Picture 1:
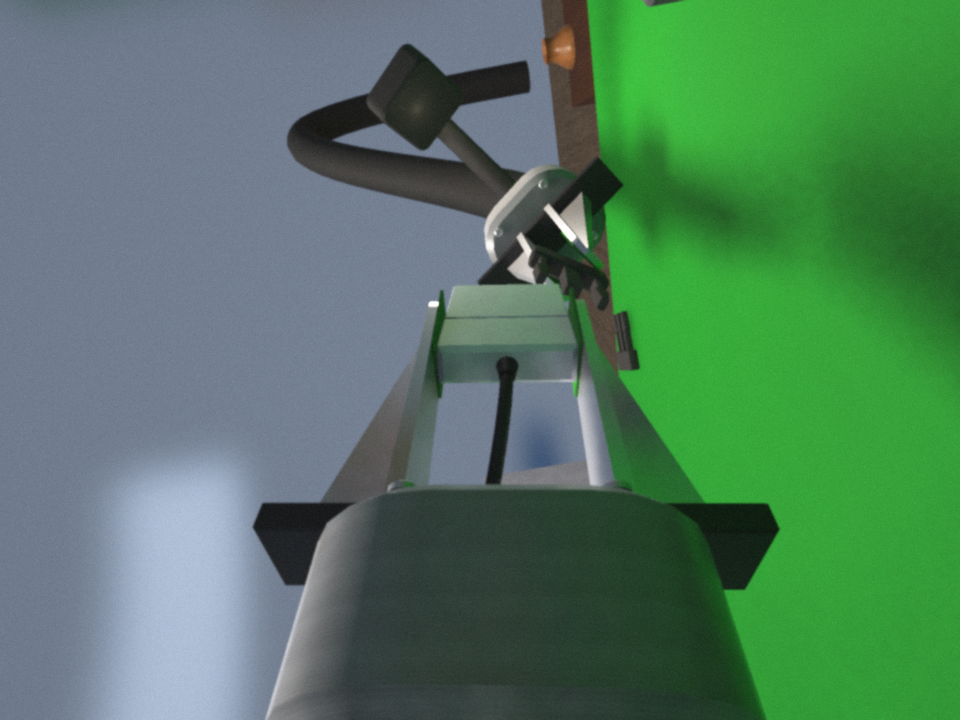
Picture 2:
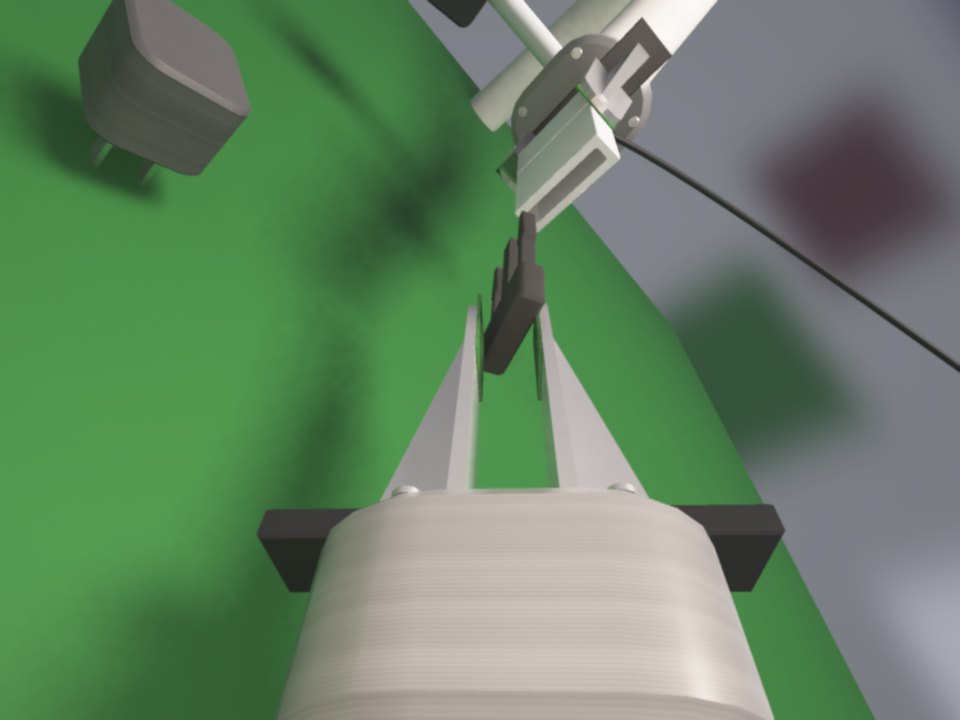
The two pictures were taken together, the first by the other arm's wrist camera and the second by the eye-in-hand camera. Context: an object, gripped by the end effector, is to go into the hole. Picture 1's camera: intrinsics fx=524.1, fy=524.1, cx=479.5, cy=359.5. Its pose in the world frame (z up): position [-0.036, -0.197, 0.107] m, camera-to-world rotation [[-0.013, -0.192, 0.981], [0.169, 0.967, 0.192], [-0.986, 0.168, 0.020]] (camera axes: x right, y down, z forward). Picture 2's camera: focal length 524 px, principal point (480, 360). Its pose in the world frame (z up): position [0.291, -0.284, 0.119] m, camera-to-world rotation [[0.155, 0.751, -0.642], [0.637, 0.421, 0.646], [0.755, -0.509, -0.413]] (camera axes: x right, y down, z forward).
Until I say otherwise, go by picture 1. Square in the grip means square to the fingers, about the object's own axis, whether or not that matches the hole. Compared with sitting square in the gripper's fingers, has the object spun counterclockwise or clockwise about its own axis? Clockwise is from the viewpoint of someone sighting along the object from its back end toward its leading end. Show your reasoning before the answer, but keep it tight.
Across its leading end, its midline runs from (537, 277) to (607, 305)
Square in the fingers, that would run from (545, 265) to (598, 317)
So it's rolled about 22° clockwise
Answer: clockwise
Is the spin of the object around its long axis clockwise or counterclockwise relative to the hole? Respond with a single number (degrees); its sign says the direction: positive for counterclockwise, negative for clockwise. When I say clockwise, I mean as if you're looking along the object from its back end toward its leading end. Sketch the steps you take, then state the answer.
Across its leading end, its midline runs from (537, 277) to (607, 305)
Matched to the hole, that would run from (534, 291) to (610, 291)
So it's rolled about 23° counterclockwise
Answer: 23
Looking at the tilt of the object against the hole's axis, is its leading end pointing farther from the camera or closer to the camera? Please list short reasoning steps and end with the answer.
Leading end at (572, 291)
30 mm back along its center line: (568, 273)
If it were straight, that would be at (563, 268)
The difference has a component of 6.0 px farther from the camera
At about 2.37 px/mm, that's 6.0 / 2.37 = 2.5 mm
Its back end leans asin(2.5 / 30) = 5° that way, so its leading end points closer to the camera
Answer: closer
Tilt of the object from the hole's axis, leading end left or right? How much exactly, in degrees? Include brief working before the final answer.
Leading end at (572, 291)
30 mm back along its center line: (568, 273)
If it were straight, that would be at (563, 268)
The difference has a component of 4.0 px right
At about 2.5 px/mm, that's 4.0 / 2.5 = 1.6 mm
Its back end leans asin(1.6 / 30) = 3° that way, so its leading end points left
Answer: left, 3°
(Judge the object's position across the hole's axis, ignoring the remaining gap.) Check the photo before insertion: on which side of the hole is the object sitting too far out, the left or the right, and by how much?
The right, 22.9 mm
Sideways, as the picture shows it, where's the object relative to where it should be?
Too far right
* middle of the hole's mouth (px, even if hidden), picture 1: (506, 299)
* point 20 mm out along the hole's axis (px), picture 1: (506, 282)
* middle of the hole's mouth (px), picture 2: (565, 187)
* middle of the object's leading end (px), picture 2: (513, 245)
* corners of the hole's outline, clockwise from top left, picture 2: (525, 213), (596, 146), (607, 158), (536, 223)
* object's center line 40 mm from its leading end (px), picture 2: (510, 329)
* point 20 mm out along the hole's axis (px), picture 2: (568, 216)
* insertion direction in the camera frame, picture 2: [0.07, -0.67, 0.74]
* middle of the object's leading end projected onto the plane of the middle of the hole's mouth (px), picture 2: (514, 234)
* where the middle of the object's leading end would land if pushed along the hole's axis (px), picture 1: (574, 298)
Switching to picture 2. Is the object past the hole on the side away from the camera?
Yes
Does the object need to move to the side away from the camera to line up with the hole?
No
